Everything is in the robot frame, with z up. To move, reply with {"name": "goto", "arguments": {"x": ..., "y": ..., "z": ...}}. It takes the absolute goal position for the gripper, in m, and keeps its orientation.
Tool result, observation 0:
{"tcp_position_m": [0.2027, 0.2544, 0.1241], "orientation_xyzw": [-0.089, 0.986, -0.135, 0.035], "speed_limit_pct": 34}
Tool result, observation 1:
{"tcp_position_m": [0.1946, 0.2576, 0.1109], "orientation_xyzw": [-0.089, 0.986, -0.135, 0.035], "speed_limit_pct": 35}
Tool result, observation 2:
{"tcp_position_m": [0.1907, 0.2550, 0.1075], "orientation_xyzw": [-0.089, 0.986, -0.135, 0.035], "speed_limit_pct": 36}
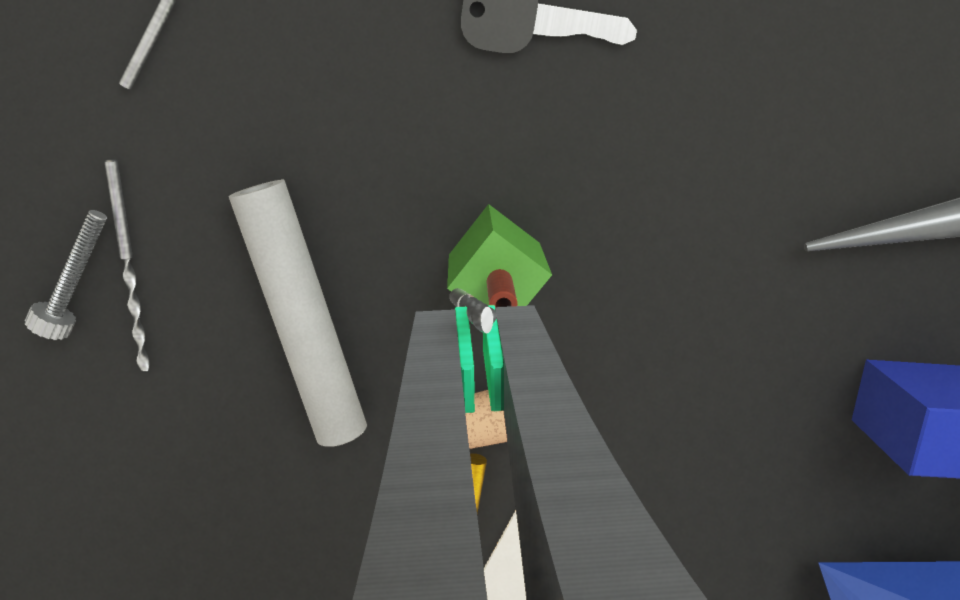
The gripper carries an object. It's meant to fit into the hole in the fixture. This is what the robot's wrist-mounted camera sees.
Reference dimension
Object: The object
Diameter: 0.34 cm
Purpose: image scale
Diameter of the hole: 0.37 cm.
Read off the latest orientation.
[-0.089, 0.986, -0.135, 0.035]

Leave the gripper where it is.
{"name": "goto", "arguments": {"x": 0.1907, "y": 0.2550, "z": 0.1075}}

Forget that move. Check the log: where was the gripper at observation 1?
[0.1946, 0.2576, 0.1109]
